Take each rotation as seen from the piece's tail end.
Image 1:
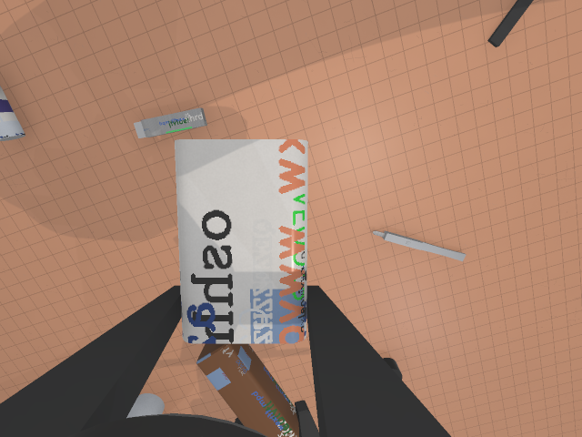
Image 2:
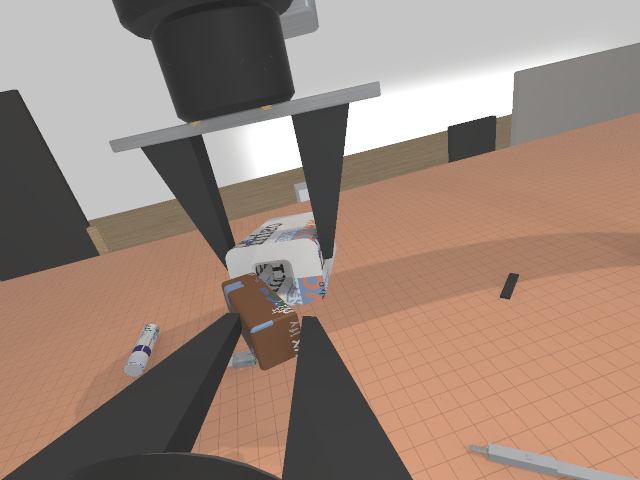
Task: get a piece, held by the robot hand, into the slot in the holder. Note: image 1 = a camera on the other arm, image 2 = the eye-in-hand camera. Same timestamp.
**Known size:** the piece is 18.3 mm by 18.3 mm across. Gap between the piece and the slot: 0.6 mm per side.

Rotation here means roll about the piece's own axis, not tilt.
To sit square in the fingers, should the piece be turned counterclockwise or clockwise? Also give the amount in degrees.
14 deg clockwise
